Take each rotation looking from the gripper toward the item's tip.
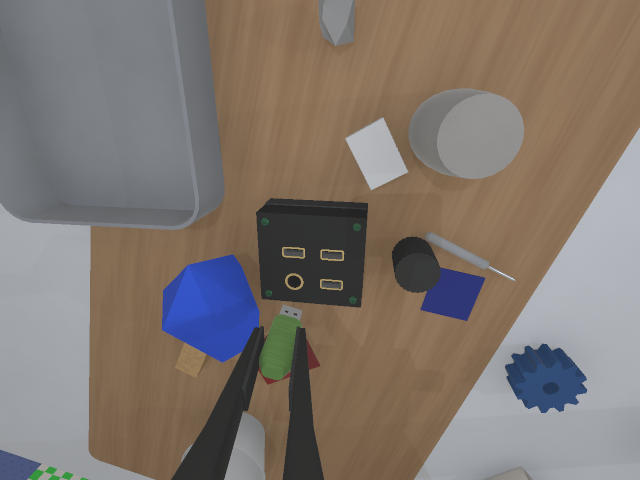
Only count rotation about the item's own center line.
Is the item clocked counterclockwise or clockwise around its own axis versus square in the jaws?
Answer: clockwise
